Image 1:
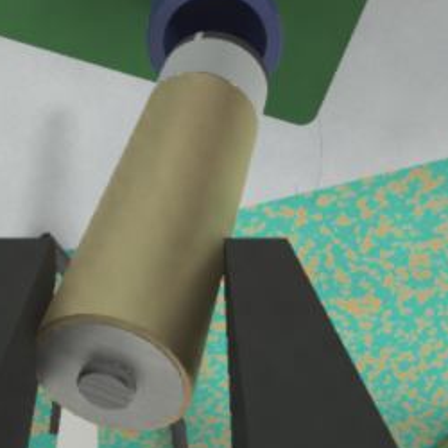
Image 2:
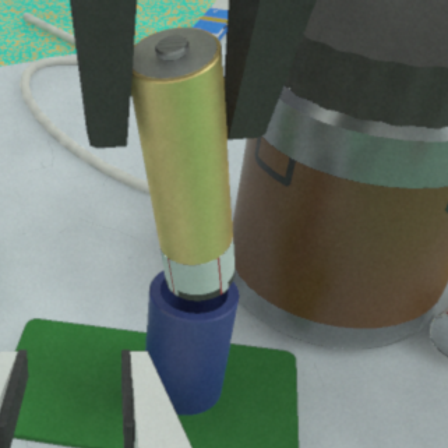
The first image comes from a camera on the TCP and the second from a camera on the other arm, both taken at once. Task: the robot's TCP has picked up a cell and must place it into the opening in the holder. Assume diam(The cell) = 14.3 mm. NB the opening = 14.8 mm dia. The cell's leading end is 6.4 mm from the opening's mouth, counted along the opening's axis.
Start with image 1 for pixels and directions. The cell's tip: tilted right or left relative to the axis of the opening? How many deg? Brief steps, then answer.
Tip at (216, 77)
50 mm back along its center line: (108, 379)
If it were straight, that would be at (239, 334)
The difference has a component of 137.3 px left
At about 12.29 px/mm, that's 137.3 / 12.29 = 11.2 mm
Its rear end leans asin(11.2 / 50) = 13° that way, so its tip points right
=> right, 13 degrees
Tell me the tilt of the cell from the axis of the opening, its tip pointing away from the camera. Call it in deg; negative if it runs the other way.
-6
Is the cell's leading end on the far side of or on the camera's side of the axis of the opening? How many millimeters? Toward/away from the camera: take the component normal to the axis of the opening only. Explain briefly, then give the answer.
Image 1: tip at (216, 77), opening at (215, 42)
Image 2: tip at (200, 274), opening at (194, 290)
Let g be the gap along the axis, d the offset away from image 1's camera, and s the offset to the right in image 1
s ≈ -0.2 mm
In image 1 it looks 4.7 mm out along the axis: 0.37 g + 0.93 d = 4.7
In image 2 it looks 3.4 mm out along the axis: 0.76 g - 0.6 d + 0.26 s = 3.4
Solving: g = 6.5 mm, d = 2.5 mm
=> far side, 2.5 mm
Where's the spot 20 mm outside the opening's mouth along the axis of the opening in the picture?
(220, 103)
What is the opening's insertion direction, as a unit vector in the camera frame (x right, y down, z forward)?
[0.00, -0.40, 0.92]
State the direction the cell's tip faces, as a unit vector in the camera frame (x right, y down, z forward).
[0.21, -0.50, 0.84]
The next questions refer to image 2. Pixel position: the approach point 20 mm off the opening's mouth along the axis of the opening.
(203, 213)
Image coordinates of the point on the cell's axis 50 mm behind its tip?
(172, 52)
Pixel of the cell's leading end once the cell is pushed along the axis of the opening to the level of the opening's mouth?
(197, 298)
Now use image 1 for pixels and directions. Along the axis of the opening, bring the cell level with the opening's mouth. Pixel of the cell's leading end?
(215, 58)
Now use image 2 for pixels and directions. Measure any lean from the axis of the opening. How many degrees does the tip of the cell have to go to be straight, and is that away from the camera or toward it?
11°, toward the camera
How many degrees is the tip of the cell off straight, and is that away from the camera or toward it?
11°, away from the camera
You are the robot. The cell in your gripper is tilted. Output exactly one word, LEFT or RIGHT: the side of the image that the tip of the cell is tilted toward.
RIGHT
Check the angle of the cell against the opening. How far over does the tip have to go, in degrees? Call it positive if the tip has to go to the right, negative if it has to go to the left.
-9°
